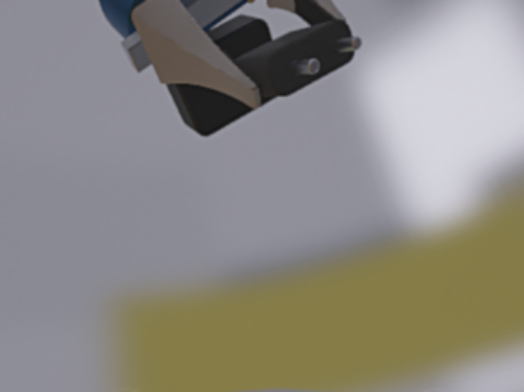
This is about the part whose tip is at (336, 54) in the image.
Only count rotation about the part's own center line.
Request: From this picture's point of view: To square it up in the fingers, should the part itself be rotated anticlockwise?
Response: yes
